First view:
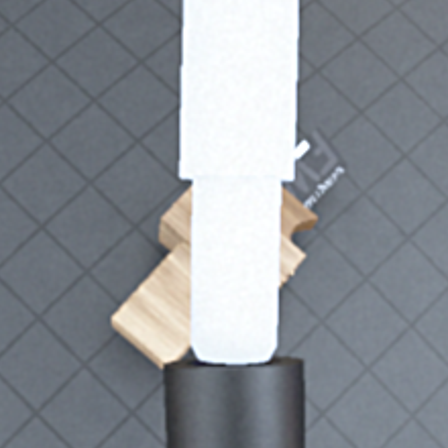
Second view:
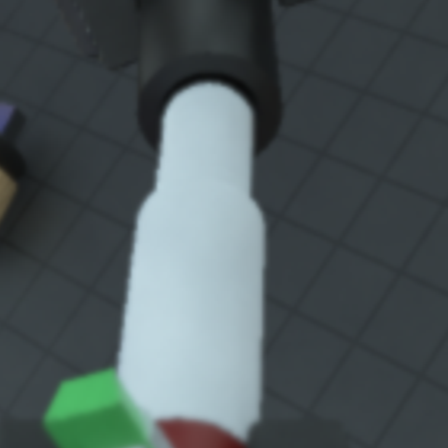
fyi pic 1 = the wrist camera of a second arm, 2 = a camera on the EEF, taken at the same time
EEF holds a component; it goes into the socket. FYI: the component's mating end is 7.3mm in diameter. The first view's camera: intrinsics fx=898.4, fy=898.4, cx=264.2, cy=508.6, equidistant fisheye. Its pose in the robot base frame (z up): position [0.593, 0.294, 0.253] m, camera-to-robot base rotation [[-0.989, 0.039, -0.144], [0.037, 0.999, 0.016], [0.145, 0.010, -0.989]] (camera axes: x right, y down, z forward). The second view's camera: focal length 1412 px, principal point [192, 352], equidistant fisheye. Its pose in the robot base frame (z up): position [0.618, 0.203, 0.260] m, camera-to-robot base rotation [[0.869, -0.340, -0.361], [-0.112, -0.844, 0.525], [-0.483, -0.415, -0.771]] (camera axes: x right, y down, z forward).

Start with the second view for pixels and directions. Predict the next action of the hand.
Swing the component's back end 3.5° to the right and 2.2° away from the viewer, pivoting on its leading end. Then slide it straight in.
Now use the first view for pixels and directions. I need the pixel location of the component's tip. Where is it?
[233, 357]
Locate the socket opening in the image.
[233, 361]
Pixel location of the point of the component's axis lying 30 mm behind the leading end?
[240, 16]
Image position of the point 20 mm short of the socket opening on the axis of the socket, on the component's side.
[228, 134]
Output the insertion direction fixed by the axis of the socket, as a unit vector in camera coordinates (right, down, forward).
[0.02, 0.97, 0.26]
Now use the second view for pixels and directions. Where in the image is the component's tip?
[209, 114]
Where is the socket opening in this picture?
[209, 113]
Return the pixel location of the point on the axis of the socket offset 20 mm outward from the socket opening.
[215, 270]
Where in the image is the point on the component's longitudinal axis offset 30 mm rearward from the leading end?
[190, 358]
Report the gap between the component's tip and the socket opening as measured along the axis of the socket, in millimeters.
0 mm
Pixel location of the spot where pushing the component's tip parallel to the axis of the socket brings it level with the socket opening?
[209, 112]
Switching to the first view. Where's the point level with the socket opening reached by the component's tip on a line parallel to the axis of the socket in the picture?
[233, 361]
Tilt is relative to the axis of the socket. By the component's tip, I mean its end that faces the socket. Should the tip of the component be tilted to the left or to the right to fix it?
The tip should be tilted to the right.
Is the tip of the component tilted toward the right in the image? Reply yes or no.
no
